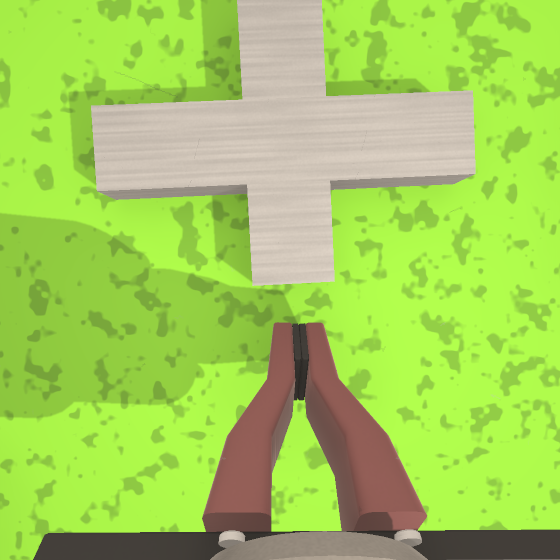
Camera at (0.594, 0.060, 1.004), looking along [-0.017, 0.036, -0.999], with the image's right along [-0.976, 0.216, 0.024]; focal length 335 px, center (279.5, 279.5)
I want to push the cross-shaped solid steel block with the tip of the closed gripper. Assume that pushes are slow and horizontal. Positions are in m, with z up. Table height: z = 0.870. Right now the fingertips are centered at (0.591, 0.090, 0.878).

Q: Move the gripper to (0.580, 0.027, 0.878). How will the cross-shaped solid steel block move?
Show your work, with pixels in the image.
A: The push goes from (297, 344) to (289, 174).
In the image, it goes mostly up.
The center of mass is at (285, 147).
The push's line passes through the center of mass.
Pushing up, through the center of mass, slides it with almost no turn.
Answer: It slides along with almost no turn.

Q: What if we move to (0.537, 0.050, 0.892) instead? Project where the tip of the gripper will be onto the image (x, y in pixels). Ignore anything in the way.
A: (430, 204)

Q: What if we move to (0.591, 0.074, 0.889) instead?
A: (290, 308)
